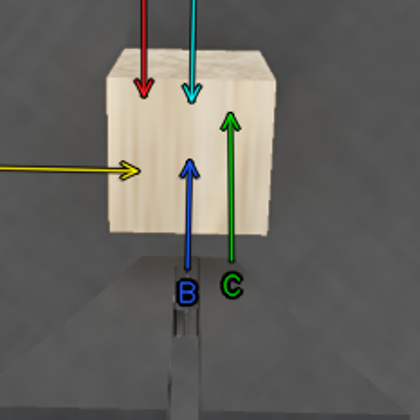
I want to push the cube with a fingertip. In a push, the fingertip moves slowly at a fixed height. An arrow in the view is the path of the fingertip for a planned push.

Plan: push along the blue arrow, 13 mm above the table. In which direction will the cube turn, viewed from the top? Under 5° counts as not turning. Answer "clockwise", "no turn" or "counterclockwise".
no turn
